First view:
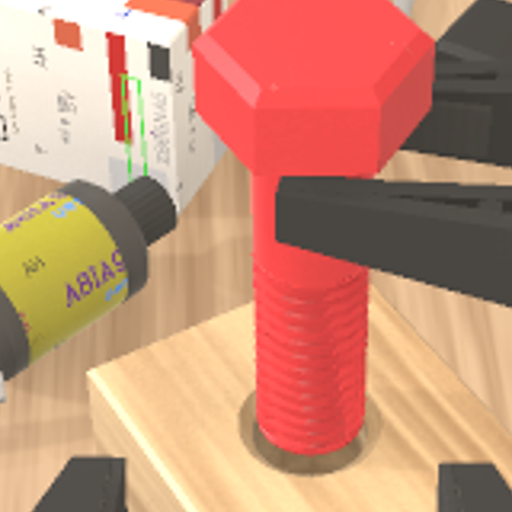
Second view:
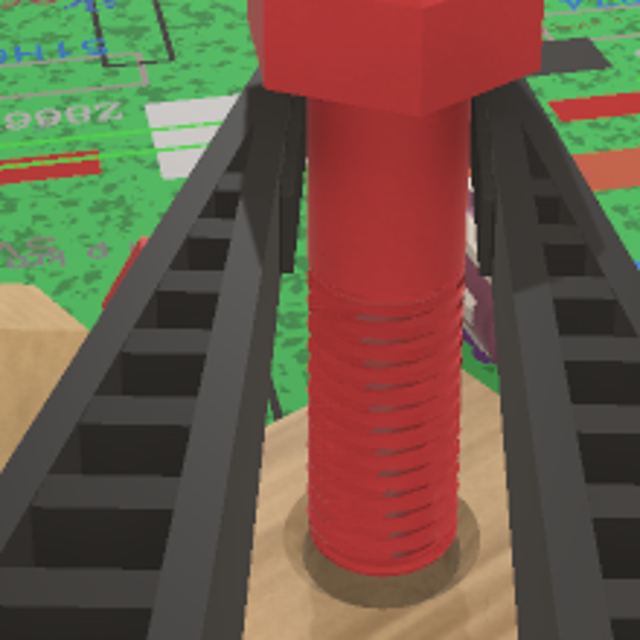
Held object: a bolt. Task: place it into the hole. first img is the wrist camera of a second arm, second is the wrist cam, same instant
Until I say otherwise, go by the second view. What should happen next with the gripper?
It's lined up and straight, so slide it straight in.
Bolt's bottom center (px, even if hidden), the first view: (310, 416)
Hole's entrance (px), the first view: (309, 422)
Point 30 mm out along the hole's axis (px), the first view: (311, 270)
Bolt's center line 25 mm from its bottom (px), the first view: (311, 291)
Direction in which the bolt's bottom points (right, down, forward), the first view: [0.01, 0.72, 0.69]
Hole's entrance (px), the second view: (381, 534)
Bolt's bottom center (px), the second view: (382, 526)
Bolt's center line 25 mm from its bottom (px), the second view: (385, 324)
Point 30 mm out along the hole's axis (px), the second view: (385, 291)
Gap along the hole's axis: 0.0012 m
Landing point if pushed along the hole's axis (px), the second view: (381, 535)
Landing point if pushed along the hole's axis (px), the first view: (310, 422)
